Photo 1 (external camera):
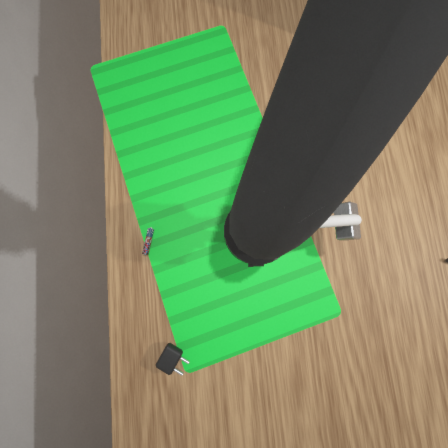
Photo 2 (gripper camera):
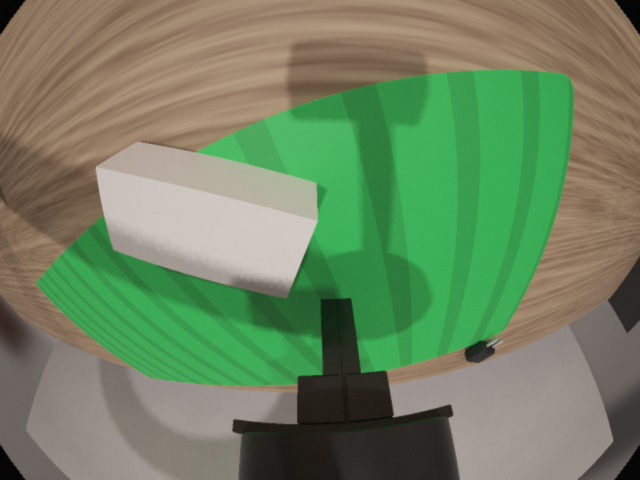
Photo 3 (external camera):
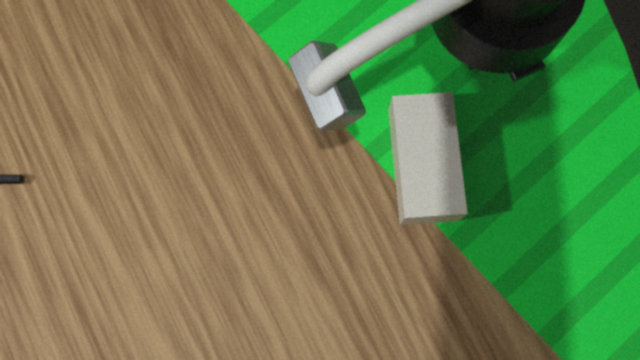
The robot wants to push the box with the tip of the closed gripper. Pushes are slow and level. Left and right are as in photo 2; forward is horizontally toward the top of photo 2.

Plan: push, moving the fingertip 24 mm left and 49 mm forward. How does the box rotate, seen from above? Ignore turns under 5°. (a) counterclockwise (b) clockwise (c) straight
a

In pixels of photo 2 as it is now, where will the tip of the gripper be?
[285, 235]

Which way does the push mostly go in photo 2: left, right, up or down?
up

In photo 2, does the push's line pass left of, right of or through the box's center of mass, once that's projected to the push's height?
Right of it

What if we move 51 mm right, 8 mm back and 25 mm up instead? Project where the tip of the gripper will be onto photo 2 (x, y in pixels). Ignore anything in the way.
[425, 340]

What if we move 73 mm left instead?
[213, 302]

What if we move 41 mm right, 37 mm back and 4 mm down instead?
[389, 326]

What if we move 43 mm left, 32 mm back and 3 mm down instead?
[270, 327]

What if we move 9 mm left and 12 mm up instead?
[320, 322]
